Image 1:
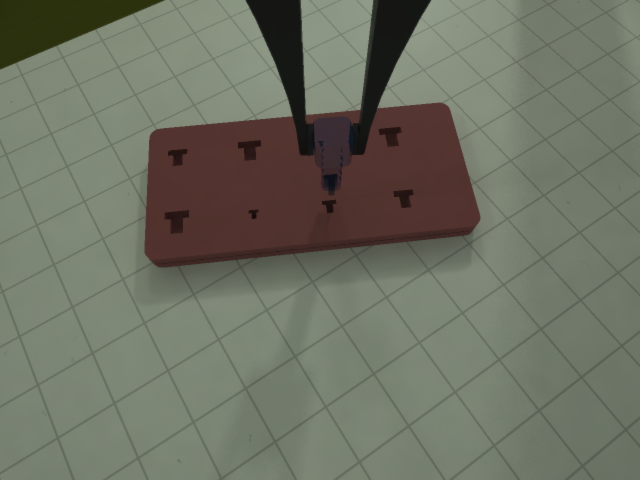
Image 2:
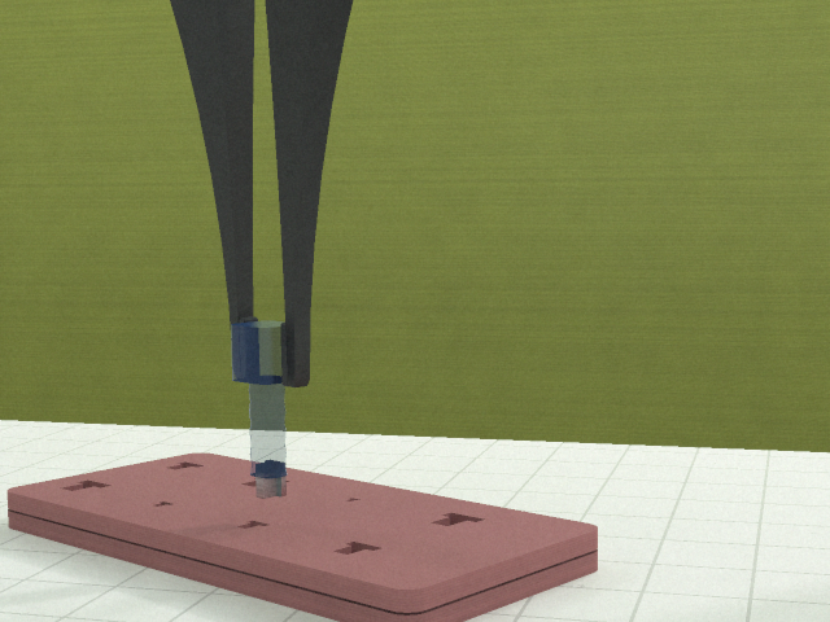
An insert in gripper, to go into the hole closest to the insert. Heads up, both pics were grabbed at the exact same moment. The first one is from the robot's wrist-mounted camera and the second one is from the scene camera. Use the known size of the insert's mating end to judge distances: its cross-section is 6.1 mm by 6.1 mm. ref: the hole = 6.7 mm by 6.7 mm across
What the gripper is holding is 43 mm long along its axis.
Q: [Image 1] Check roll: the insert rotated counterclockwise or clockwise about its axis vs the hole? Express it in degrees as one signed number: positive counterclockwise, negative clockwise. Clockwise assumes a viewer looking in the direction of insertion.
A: -1
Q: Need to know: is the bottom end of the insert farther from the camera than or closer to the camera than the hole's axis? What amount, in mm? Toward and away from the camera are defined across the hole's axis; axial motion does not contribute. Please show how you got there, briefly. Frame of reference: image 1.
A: Image 1: tip at (330, 189), hole at (329, 206)
Image 2: tip at (269, 496), hole at (251, 525)
Let g be the gap along the axis, d the offset away from image 1's camera, and s the offset to the right in image 1
s ≈ 0.2 mm
In image 1 it looks 7.6 mm out along the axis: 0.47 g + 0.88 d = 7.6
In image 2 it looks 6.9 mm out along the axis: 0.97 g + 0.13 d - 0.2 s = 6.9
Solving: g = 6.5 mm, d = 5.2 mm
=> farther, 5.2 mm
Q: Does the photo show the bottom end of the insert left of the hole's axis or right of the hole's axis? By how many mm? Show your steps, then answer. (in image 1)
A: Tip at (330, 189), hole at (329, 206)
Gap along the axis ≈ 6.5 mm
Pushed straight in, it lands at (330, 196)
Its miss has a component of 0.5 px right
Scale that way ≈ 2.14 px/mm
Offset = 0.5 / 2.14 = 0.2 mm
=> right, 0.2 mm
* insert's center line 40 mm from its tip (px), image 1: (332, 136)
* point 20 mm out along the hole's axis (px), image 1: (330, 184)
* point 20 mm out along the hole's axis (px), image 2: (249, 445)
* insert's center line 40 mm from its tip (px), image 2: (265, 336)
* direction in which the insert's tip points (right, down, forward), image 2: [0.01, 1.00, 0.09]
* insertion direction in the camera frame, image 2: [0.01, 1.00, 0.09]
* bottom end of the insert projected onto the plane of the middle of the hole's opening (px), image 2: (269, 521)
